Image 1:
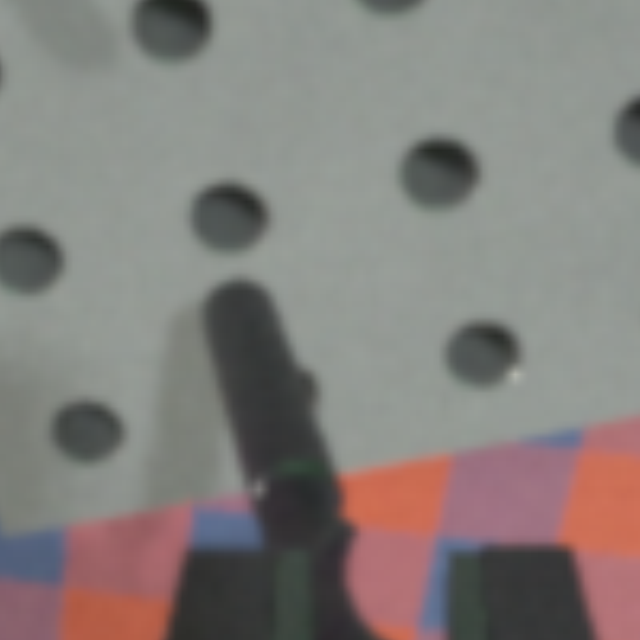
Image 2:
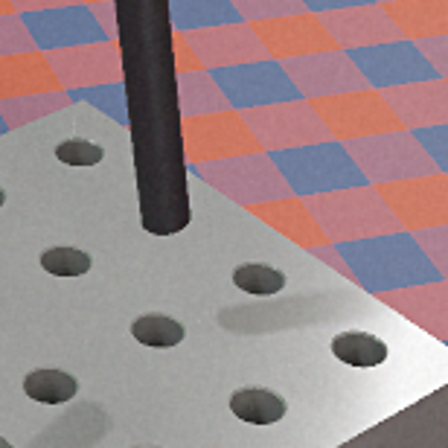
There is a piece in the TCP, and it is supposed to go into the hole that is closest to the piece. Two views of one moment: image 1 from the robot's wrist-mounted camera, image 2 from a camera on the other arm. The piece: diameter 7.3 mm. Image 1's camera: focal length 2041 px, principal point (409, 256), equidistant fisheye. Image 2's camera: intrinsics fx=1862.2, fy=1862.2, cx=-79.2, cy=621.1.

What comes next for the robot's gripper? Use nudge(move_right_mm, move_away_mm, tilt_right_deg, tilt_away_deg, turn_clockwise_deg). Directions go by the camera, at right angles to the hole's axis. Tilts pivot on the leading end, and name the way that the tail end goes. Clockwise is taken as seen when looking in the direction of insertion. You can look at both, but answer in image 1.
nudge(-1.9, 0.1, -9, 10, 0)
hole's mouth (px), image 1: (228, 219)
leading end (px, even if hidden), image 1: (237, 312)
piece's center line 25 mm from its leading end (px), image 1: (273, 423)
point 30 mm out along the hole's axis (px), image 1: (209, 376)
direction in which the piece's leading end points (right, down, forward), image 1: [-0.19, -0.35, 0.92]
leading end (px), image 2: (166, 225)
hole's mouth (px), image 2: (158, 329)
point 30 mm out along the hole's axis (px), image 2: (181, 165)
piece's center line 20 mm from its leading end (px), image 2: (152, 103)
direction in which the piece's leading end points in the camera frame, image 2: [0.18, 0.73, 0.66]
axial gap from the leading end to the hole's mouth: 18.4 mm
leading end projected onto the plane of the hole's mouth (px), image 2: (152, 322)
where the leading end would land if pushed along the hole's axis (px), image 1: (247, 221)
